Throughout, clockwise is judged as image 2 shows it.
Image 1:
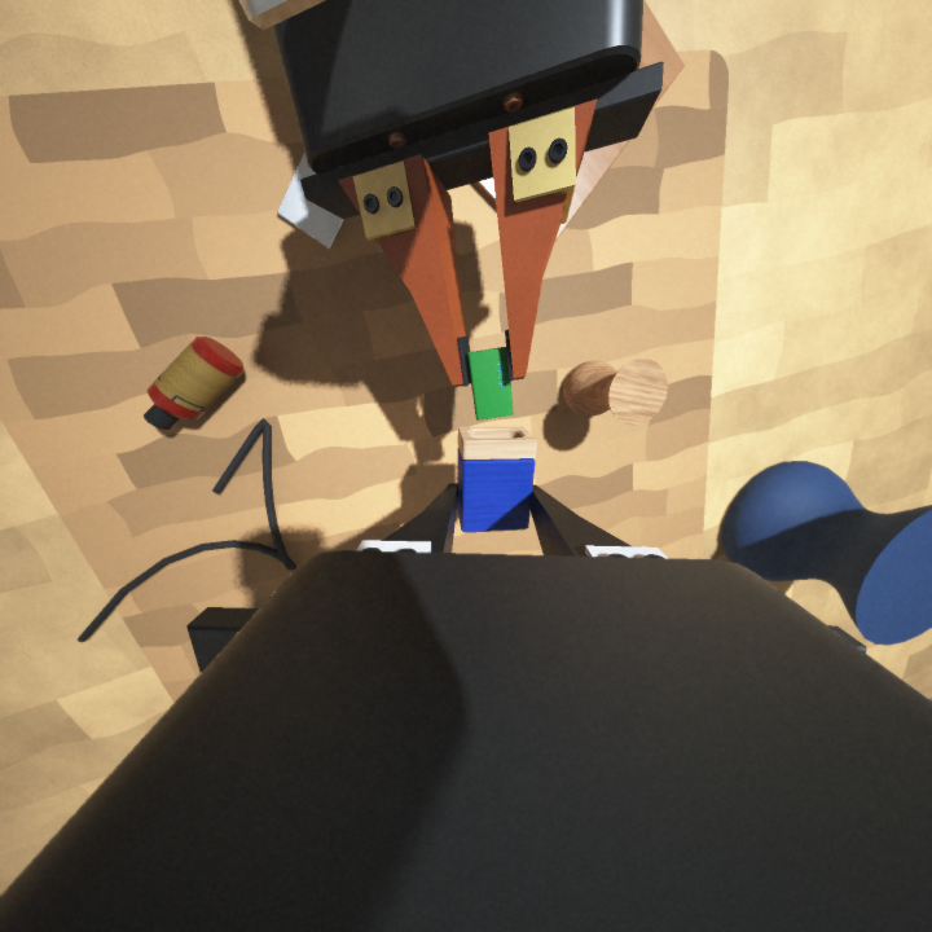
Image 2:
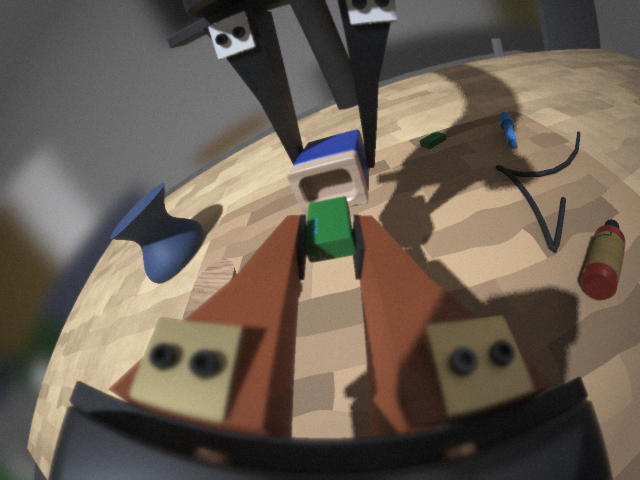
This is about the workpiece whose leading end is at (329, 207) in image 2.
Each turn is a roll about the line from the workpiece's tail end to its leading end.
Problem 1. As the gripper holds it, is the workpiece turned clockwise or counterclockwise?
counterclockwise
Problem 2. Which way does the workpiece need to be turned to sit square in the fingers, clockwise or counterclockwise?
clockwise
